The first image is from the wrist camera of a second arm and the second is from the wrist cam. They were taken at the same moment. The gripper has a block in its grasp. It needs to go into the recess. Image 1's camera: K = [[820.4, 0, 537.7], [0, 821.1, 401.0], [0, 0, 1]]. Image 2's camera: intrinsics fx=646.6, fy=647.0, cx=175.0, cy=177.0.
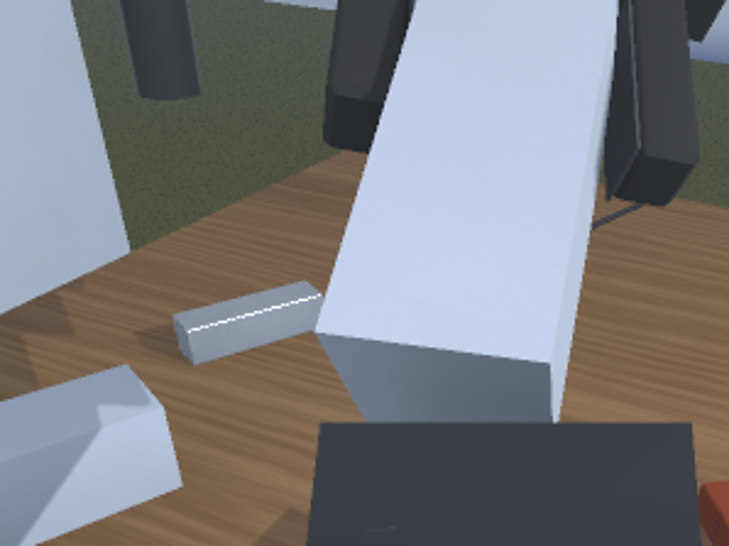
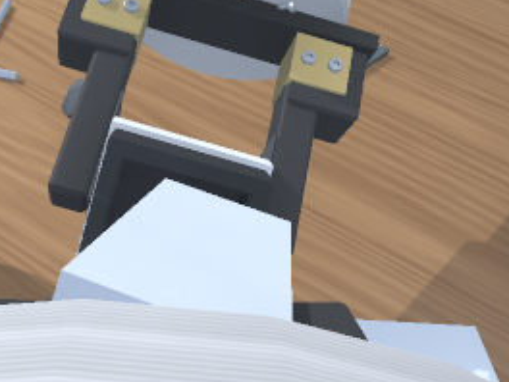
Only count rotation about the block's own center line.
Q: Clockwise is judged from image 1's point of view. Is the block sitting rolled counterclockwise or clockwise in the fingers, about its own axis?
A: counterclockwise
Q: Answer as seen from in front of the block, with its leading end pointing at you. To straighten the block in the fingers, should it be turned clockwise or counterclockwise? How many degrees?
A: clockwise, 18°
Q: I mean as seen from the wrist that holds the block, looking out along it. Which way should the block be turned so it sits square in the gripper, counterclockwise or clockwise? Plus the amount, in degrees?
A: counterclockwise, 18°
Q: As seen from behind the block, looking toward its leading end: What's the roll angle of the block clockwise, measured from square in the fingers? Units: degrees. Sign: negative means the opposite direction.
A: 18
